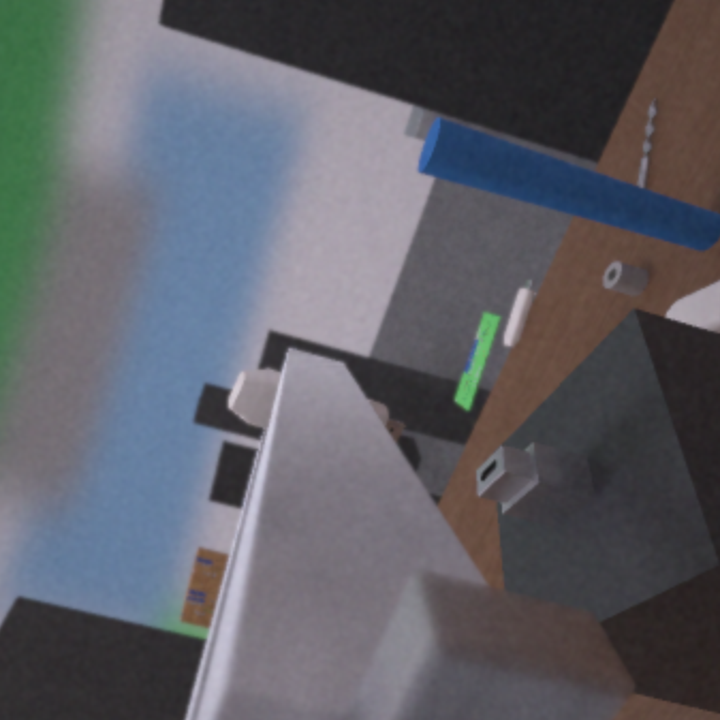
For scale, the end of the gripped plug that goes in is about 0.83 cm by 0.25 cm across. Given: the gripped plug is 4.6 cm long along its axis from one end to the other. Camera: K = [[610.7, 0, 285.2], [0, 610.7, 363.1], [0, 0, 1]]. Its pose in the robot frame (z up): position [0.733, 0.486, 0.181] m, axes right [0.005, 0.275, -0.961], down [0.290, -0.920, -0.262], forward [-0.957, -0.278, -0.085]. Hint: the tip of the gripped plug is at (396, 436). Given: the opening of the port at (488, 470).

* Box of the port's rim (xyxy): [480, 459, 497, 481]
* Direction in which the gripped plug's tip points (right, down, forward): [0.88, 0.28, 0.37]
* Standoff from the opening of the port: 24.9 mm
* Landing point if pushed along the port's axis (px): (485, 459)
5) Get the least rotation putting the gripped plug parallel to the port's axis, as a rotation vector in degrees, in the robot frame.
[7, -16, 0]
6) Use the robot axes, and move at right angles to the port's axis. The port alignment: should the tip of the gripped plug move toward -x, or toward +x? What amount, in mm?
4.1 mm +x
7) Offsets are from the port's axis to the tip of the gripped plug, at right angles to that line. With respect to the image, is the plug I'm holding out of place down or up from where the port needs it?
up
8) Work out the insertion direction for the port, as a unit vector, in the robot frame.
[0.00, 0.00, -1.00]
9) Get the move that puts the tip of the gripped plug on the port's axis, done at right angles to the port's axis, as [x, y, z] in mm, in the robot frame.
[4.1, -1.2, 0.0]
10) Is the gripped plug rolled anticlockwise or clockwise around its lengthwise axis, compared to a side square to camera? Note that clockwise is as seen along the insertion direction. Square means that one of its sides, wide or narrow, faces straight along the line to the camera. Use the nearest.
Clockwise
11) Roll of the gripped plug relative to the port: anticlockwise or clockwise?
Anticlockwise
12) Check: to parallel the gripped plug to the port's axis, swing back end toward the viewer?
No
